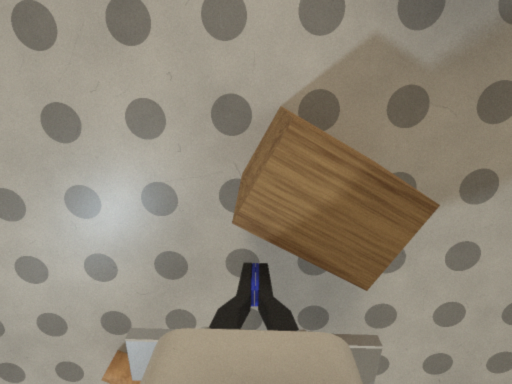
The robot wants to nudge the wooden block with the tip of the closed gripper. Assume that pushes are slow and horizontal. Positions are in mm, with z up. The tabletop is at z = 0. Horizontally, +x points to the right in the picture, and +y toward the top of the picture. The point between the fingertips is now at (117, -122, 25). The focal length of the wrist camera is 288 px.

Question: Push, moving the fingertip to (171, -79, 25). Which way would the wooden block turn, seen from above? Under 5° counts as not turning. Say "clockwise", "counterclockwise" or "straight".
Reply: counterclockwise

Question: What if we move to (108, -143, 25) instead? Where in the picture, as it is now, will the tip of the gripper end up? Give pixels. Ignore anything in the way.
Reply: (238, 300)
